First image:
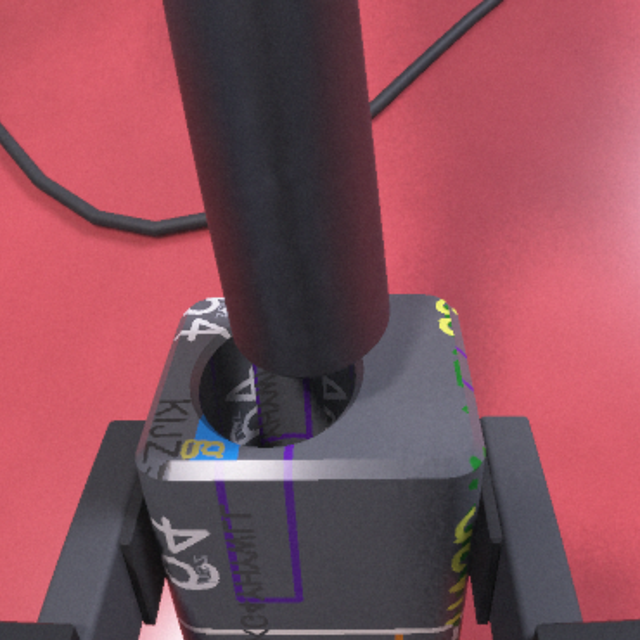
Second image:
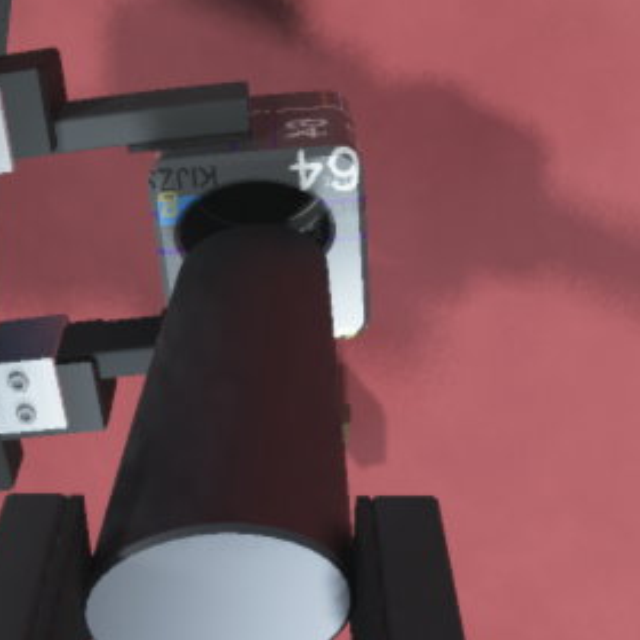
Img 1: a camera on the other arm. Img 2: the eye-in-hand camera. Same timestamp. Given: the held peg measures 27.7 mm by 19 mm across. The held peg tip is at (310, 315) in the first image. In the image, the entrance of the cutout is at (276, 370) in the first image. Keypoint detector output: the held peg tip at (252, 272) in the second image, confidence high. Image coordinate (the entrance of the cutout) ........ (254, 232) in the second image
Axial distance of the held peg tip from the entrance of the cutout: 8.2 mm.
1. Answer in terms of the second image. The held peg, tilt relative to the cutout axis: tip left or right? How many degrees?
right, 1.0 degrees
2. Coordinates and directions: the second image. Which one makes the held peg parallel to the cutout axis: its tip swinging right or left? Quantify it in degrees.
left, 1.0 degrees
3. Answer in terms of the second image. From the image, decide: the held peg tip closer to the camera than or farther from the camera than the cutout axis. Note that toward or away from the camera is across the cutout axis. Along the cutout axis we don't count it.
farther
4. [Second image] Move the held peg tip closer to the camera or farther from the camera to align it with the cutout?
closer
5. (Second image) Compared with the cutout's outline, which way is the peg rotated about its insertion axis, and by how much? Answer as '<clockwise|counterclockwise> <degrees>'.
counterclockwise 5.0
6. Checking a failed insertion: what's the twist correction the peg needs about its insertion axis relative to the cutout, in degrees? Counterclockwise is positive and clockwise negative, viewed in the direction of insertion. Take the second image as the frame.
-5.0°
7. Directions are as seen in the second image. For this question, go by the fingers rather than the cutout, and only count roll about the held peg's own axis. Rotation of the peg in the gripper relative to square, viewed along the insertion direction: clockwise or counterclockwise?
Counterclockwise
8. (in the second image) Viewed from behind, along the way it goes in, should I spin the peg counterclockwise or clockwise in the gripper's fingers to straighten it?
clockwise
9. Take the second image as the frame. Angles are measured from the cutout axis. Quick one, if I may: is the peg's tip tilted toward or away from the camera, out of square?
Away
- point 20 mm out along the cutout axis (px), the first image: (265, 224)
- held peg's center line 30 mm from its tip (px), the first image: (271, 69)
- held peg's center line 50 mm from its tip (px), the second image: (239, 387)
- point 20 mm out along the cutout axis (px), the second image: (252, 276)
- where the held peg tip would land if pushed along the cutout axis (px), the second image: (253, 255)
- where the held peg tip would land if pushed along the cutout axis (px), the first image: (313, 372)
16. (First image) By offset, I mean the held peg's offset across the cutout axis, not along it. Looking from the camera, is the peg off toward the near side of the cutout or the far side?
Near side
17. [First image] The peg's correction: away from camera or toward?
Away from the camera.
